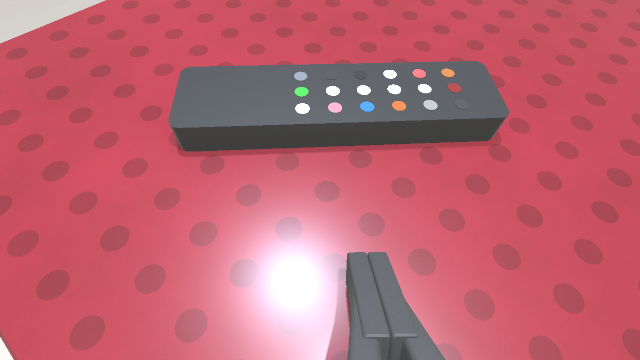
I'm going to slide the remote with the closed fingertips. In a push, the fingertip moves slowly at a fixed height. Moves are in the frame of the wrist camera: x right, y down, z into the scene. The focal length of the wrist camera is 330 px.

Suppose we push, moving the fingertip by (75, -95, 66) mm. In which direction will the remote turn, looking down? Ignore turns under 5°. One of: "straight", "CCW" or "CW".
CCW

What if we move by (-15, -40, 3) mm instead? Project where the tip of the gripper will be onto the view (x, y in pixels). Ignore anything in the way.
(324, 161)

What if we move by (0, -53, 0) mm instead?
(365, 127)

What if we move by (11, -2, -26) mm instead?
(413, 284)

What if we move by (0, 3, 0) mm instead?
(365, 274)
